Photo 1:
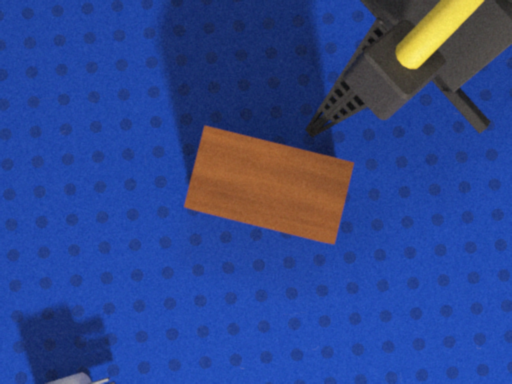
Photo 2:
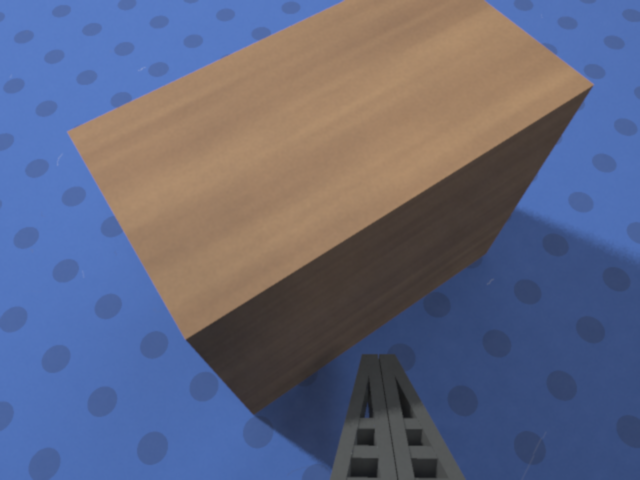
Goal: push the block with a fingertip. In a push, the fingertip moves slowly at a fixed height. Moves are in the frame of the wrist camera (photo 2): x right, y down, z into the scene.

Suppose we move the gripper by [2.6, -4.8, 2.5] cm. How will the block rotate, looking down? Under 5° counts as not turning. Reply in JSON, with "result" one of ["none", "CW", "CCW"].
{"result": "CCW"}

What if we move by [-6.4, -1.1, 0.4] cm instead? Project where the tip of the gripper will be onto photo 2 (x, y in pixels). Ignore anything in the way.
[76, 311]

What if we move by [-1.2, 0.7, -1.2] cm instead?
[318, 424]

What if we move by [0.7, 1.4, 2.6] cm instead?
[394, 394]

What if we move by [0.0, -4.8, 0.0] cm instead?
[377, 134]
